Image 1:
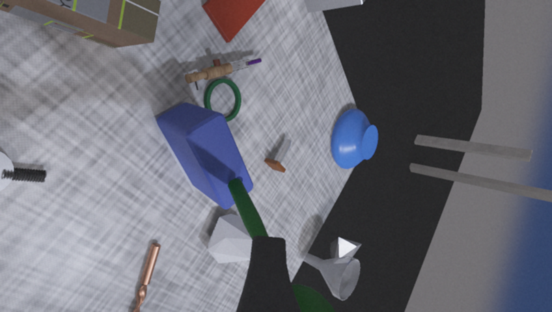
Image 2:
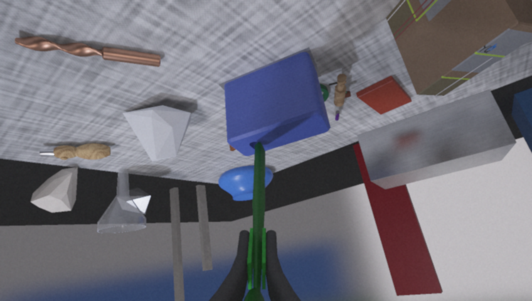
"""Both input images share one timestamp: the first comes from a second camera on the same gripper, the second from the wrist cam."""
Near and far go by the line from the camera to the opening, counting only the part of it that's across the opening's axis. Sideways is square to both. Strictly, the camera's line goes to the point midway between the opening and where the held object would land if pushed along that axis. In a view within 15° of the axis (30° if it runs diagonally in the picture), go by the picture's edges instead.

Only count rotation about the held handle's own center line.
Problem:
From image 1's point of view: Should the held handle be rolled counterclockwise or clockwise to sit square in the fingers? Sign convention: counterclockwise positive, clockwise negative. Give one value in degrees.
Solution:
-26

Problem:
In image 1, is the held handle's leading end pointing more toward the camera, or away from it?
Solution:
away
